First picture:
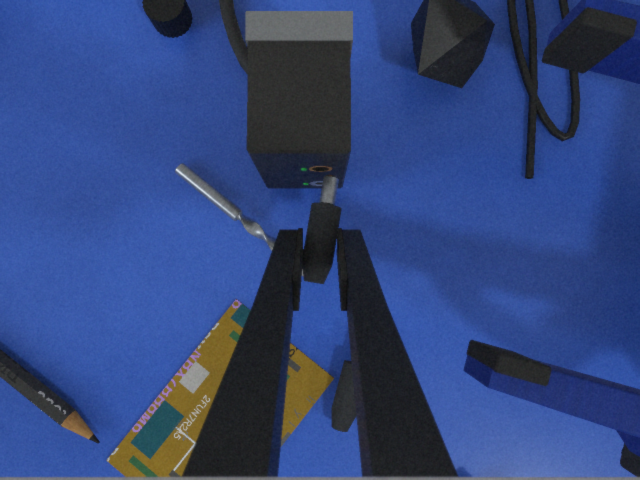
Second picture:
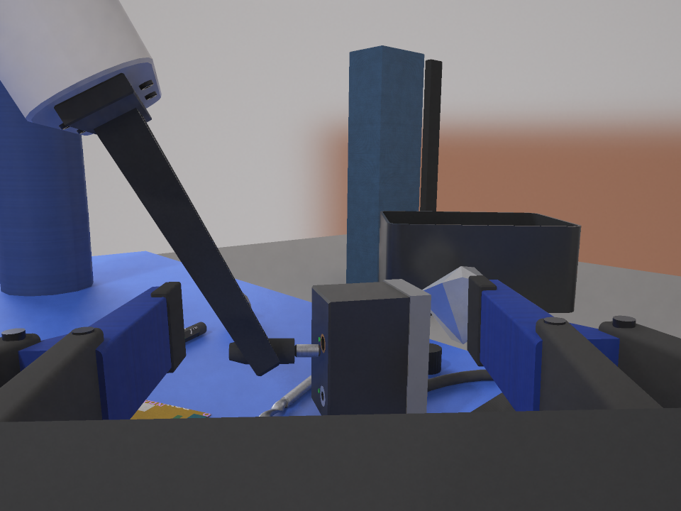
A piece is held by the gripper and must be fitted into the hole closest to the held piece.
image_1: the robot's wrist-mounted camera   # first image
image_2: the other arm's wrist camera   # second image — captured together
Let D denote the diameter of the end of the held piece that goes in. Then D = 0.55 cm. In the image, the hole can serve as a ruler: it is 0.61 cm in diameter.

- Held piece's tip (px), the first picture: x=331, y=176
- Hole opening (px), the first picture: x=320, y=168
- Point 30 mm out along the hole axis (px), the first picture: x=320, y=254
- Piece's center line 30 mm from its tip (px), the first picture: x=317, y=259
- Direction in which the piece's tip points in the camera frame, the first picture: [0.16, -0.98, 0.11]
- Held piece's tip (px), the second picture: x=320, y=350
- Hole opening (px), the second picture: x=323, y=343
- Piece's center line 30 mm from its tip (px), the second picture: x=249, y=351
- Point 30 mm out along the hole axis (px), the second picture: x=253, y=348
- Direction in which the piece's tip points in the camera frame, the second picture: [0.99, 0.01, 0.11]
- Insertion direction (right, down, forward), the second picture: [0.96, -0.04, 0.27]
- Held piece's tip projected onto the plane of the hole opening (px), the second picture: x=325, y=350
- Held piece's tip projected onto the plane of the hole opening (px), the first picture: x=331, y=170
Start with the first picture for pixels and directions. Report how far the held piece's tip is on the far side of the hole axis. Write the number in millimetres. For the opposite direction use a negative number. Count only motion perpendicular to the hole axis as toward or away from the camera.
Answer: 1.8
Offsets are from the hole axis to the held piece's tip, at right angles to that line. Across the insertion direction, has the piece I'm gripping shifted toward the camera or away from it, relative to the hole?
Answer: It has shifted away from the camera.
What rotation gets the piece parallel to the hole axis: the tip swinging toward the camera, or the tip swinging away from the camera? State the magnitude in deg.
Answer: Toward, 1 degree
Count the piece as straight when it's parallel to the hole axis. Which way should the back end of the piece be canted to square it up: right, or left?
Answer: It should be canted right.
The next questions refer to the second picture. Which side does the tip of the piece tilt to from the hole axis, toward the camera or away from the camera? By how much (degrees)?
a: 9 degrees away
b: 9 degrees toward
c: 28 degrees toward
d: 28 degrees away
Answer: b
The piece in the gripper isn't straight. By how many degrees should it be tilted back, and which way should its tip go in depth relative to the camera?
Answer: 9°, tip away from the camera
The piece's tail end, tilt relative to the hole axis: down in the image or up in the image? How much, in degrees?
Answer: Up, 4 degrees
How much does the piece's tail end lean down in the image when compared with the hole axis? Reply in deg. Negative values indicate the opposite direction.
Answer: -4
